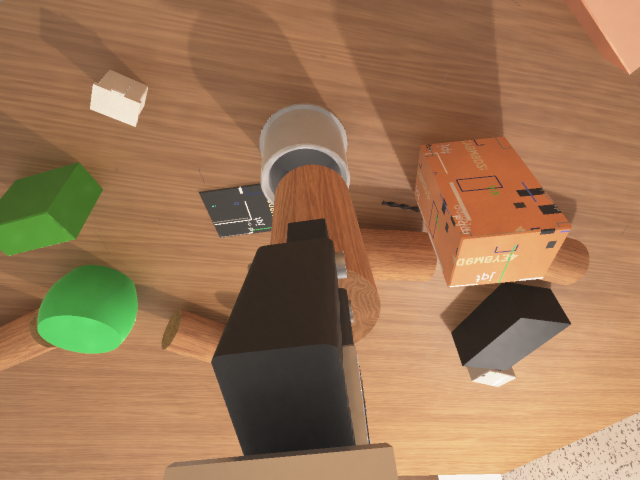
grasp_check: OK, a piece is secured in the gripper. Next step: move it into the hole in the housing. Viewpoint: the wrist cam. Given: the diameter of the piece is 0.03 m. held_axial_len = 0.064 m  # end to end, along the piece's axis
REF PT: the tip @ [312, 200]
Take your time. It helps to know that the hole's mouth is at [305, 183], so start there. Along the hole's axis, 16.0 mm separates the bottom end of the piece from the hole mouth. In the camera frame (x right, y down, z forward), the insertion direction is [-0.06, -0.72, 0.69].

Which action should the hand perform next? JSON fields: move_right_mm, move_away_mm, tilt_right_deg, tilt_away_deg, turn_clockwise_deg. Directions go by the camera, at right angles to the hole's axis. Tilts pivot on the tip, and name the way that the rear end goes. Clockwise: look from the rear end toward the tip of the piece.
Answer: {"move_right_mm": -2.4, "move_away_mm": 3.7, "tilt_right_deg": -1, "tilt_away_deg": 13, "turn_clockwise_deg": 0}
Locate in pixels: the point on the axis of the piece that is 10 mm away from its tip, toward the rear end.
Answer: [313, 212]
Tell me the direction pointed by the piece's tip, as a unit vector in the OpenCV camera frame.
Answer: [-0.06, -0.54, 0.84]
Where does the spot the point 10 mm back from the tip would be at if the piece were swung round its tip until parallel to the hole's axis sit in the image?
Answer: [313, 217]
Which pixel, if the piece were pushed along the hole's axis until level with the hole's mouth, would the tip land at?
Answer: [310, 176]
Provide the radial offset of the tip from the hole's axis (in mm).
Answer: 4 mm
